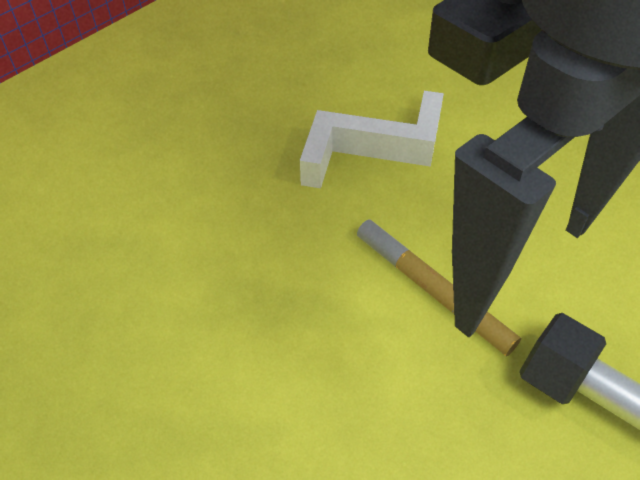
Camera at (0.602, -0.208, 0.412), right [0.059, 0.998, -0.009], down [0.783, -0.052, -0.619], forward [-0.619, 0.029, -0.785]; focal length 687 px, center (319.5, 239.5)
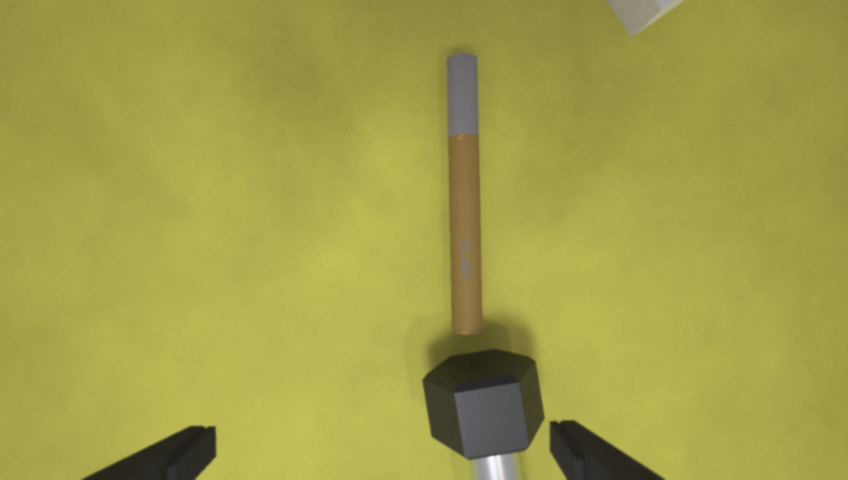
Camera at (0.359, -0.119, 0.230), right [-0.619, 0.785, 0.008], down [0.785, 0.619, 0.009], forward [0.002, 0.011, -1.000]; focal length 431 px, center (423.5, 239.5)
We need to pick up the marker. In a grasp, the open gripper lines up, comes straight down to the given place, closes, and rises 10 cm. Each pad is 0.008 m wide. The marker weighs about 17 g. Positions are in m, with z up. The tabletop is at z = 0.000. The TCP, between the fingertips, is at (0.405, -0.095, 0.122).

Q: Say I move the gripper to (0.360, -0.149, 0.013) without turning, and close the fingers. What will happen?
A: A finger hits the marker on the way in.

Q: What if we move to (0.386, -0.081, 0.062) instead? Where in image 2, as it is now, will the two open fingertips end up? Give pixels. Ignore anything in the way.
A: (346, 349) and (560, 346)

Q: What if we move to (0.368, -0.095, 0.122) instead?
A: (307, 326) and (638, 322)

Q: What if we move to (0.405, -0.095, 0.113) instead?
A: (233, 424) and (539, 420)

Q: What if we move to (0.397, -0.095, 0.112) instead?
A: (252, 399) and (557, 395)
